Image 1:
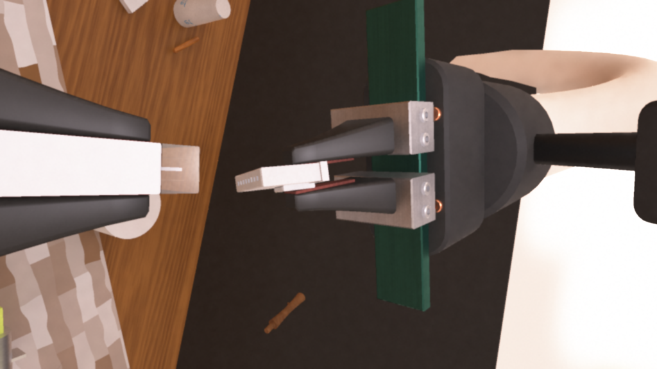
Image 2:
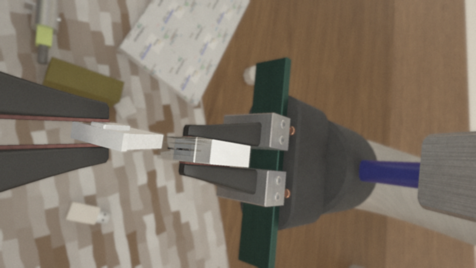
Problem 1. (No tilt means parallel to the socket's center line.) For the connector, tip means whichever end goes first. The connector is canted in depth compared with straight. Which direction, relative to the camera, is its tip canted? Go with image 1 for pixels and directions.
Away from the camera
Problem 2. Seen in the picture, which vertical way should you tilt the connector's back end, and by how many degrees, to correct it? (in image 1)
Down, 6°
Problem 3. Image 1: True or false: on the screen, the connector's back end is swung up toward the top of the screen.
True
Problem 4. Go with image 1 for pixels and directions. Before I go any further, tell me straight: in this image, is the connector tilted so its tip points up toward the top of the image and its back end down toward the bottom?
No
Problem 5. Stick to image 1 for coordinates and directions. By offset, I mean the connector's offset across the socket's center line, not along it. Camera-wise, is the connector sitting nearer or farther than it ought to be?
nearer
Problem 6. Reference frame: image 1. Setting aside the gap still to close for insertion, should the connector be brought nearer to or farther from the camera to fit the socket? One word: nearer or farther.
farther
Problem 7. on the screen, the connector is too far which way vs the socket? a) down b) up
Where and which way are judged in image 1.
a
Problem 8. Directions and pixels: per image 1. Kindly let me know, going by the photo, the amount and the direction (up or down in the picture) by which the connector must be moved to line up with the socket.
Up, 2.5 mm
